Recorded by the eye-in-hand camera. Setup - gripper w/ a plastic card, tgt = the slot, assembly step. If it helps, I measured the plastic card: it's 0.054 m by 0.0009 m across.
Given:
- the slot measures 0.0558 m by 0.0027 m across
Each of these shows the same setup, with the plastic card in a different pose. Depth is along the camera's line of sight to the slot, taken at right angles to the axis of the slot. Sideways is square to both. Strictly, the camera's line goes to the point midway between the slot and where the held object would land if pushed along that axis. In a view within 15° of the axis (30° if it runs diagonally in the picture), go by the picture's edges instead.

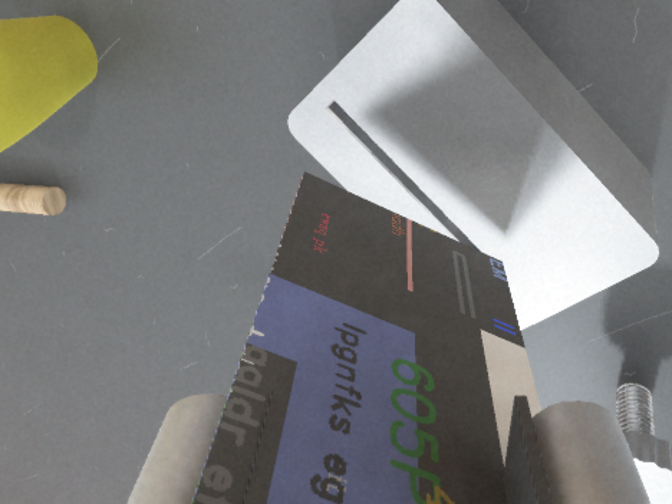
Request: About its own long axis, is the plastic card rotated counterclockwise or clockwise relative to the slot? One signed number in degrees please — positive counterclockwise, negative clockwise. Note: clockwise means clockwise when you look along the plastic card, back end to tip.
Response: 17
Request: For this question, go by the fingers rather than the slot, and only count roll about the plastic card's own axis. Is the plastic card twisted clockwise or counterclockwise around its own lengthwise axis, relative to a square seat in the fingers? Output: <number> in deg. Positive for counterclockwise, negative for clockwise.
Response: -26
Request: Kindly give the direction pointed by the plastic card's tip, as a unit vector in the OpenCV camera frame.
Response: [0.01, -0.44, 0.90]

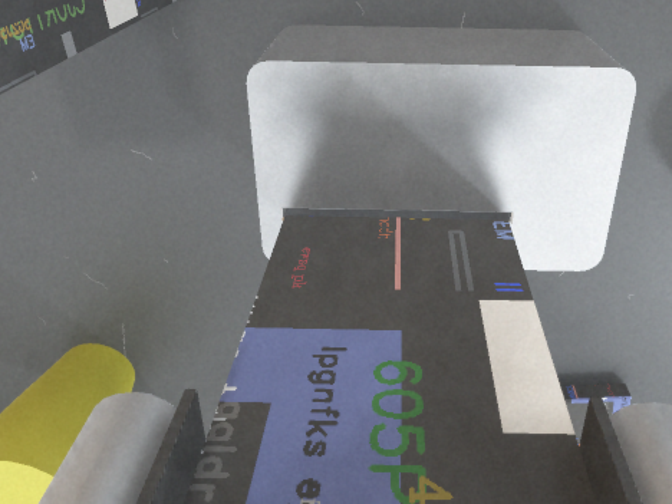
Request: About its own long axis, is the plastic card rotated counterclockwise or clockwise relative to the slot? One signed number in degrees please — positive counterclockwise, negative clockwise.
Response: 0
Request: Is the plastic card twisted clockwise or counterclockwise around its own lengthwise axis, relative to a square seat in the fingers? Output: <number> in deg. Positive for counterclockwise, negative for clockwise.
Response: 0
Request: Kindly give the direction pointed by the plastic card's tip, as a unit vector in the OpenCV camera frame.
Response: [0.01, -0.44, 0.90]
